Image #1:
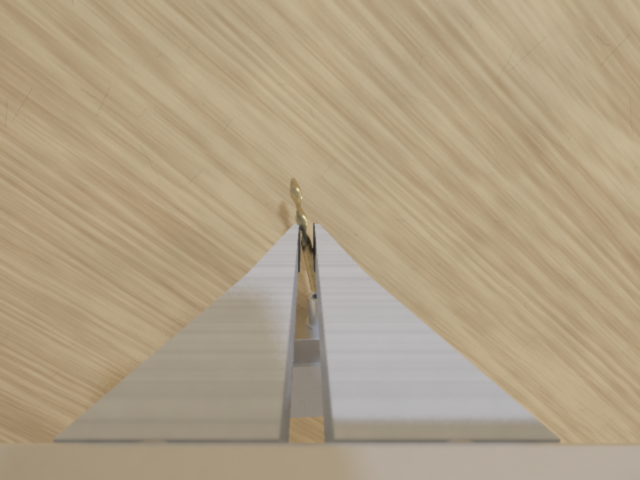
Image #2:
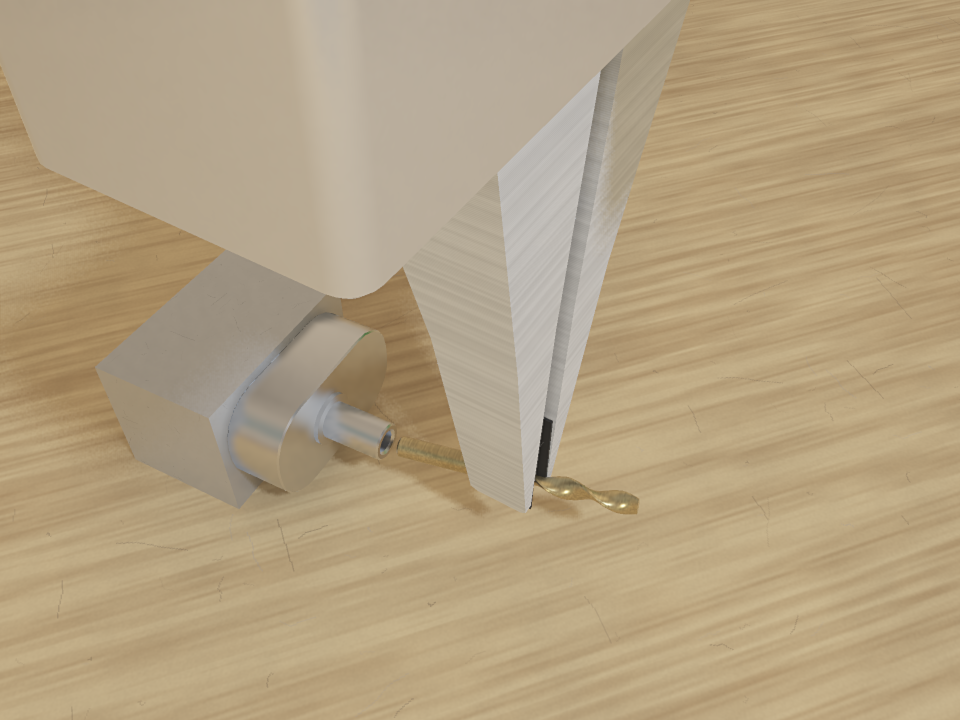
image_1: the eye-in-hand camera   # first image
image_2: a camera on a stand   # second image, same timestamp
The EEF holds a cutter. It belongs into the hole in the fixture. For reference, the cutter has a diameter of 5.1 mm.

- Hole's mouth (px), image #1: (316, 295)
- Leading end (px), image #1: (316, 289)
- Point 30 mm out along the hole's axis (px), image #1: (313, 239)
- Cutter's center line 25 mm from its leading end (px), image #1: (306, 245)
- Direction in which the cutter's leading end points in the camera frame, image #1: [0.19, 0.90, 0.40]
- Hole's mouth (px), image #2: (387, 442)
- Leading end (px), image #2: (400, 445)
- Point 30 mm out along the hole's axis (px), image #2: (500, 490)
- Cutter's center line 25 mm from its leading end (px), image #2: (500, 471)
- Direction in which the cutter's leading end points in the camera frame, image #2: [-0.94, -0.21, 0.28]
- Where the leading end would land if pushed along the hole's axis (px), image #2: (387, 440)
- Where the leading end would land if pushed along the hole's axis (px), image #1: (316, 295)

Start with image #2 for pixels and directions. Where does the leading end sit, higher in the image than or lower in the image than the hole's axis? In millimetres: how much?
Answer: 0.4 mm higher

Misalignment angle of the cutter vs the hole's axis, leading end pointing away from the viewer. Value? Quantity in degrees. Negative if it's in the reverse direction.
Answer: -1

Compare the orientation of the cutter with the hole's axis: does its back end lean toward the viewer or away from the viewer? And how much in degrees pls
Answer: 1° away

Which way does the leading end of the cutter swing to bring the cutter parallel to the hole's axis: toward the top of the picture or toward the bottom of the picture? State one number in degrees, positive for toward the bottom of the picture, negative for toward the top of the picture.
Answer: -8

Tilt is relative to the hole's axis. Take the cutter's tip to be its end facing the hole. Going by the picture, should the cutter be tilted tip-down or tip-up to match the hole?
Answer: tip-up
